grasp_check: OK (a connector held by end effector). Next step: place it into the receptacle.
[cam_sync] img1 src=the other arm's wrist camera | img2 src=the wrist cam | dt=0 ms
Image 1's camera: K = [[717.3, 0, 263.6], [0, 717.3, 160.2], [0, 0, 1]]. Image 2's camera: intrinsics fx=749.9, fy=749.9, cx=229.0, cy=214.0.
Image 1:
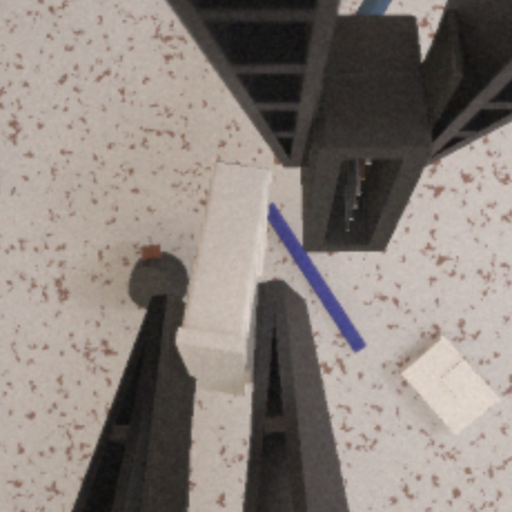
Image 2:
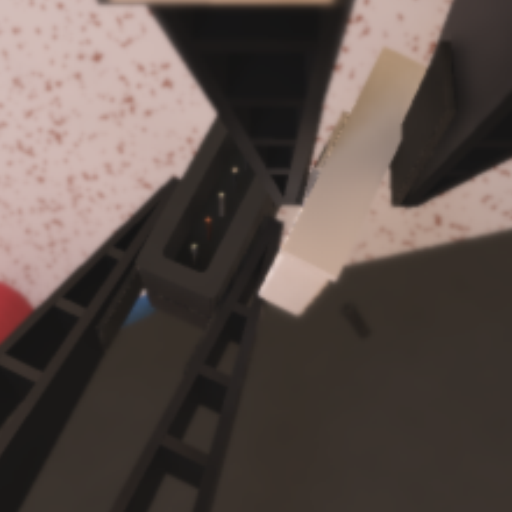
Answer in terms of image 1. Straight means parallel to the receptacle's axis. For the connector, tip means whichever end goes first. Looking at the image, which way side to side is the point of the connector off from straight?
Right
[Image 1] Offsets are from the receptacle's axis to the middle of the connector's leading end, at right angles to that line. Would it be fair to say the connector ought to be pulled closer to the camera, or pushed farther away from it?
pushed
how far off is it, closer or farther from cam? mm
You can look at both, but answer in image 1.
closer, 1.6 mm
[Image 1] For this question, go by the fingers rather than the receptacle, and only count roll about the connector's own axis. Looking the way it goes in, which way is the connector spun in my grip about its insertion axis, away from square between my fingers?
Clockwise
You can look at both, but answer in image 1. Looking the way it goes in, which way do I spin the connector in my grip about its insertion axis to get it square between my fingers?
Counterclockwise
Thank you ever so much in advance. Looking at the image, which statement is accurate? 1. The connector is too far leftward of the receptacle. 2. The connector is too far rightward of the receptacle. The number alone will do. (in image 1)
1
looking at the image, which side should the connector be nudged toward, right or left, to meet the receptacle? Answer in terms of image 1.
right
